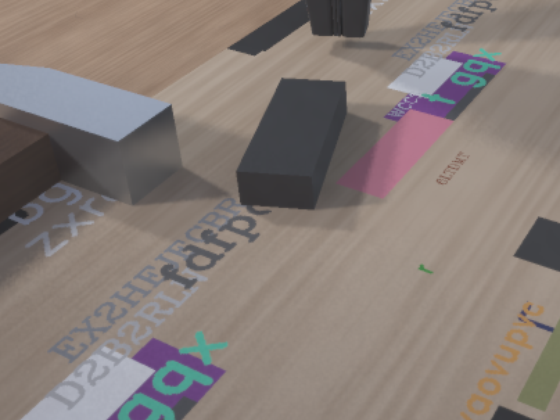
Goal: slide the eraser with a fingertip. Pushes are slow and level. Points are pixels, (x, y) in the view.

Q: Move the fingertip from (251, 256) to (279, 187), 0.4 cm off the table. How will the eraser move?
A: It slides along with almost no turn.
